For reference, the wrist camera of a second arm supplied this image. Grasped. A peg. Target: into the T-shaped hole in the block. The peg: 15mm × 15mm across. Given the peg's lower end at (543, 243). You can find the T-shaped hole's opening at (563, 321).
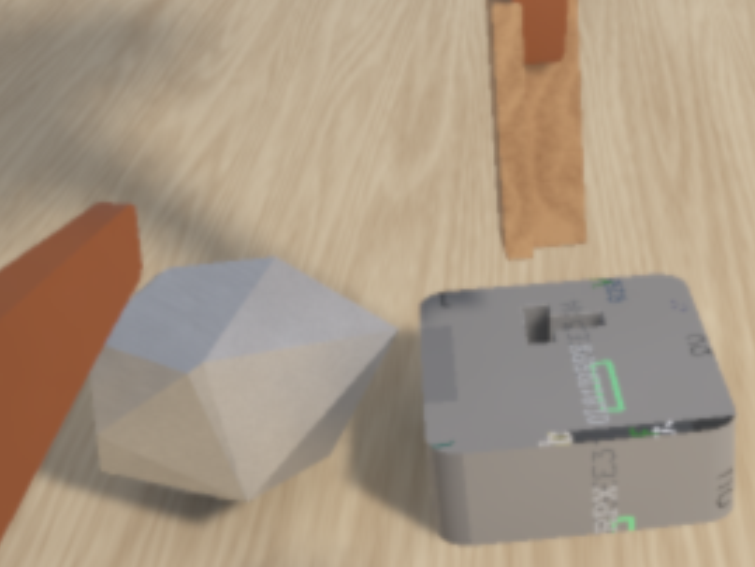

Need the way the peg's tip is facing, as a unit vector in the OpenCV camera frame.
[0.02, 0.94, 0.35]
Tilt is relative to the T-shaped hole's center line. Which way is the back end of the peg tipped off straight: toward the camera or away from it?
The back end is tipped away from the camera.
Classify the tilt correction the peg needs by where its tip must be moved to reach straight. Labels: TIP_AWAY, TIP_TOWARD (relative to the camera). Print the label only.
TIP_AWAY
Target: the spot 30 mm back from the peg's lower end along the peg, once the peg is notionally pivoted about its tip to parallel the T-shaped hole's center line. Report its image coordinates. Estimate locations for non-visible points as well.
(536, 87)
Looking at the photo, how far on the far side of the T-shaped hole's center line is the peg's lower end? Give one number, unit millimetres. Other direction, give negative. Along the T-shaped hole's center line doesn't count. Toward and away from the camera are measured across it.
-12
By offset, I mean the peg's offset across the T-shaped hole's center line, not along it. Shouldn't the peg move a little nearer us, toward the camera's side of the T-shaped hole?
No
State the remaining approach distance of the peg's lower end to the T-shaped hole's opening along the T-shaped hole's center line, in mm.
23 mm
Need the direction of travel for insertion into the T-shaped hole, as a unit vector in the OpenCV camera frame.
[0.01, 0.90, 0.44]
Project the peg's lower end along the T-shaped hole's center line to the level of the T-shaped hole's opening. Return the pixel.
(549, 353)
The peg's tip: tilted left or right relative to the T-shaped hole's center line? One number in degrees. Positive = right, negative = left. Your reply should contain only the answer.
0
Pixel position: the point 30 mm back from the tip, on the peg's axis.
(536, 82)
